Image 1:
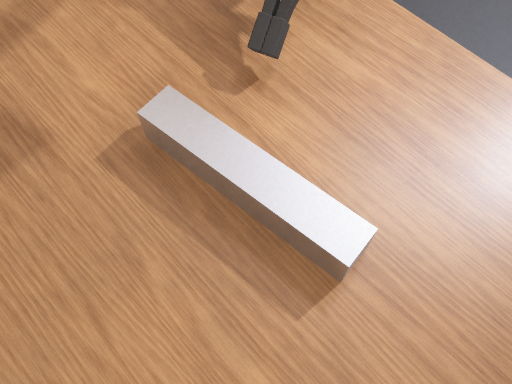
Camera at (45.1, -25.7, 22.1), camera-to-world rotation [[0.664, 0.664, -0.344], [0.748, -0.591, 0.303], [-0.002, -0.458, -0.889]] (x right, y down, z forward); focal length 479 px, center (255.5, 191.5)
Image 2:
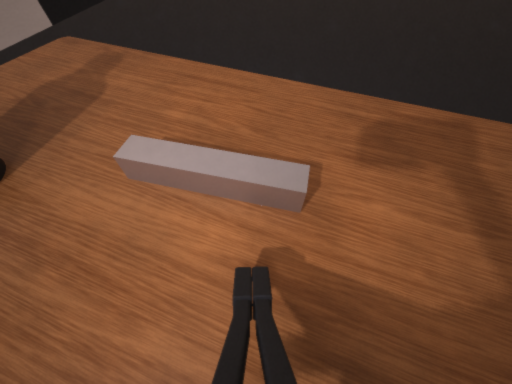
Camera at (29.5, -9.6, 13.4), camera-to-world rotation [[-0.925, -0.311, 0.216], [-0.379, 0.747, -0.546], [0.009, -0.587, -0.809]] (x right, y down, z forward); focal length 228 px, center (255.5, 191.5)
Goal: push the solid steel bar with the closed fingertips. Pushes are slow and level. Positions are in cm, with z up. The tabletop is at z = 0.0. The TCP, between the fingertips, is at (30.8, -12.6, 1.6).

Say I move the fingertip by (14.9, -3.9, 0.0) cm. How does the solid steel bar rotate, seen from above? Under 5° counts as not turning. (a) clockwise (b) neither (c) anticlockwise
b

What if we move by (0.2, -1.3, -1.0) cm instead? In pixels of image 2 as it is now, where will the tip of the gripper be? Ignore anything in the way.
(257, 259)

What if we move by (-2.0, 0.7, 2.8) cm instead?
(293, 294)

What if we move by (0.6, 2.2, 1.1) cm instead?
(217, 315)

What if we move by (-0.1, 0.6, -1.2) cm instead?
(249, 295)
